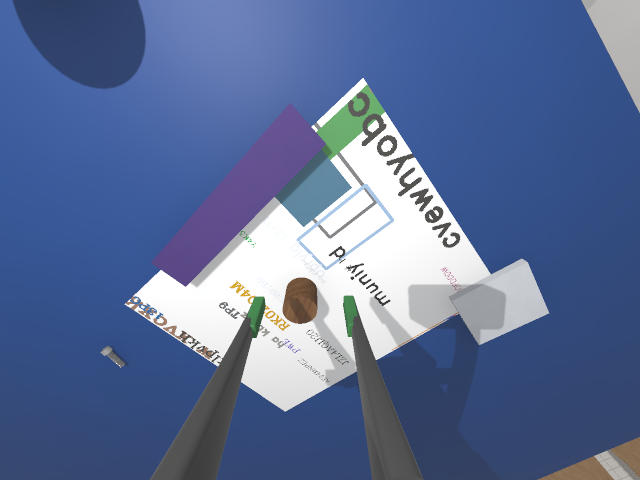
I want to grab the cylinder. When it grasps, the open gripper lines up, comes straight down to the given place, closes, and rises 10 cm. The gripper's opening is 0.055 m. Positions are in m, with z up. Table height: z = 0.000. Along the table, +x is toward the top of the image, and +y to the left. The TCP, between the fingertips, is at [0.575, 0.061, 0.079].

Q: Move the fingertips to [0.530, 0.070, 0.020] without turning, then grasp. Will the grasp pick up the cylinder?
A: Yes.

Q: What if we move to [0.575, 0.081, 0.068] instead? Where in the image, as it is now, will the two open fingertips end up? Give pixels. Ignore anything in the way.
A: [241, 292] and [315, 291]

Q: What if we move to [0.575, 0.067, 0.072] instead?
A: [259, 296] and [334, 295]

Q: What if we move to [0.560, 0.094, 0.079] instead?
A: [221, 318] and [297, 317]

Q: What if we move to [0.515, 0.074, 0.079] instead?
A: [256, 362] and [324, 361]
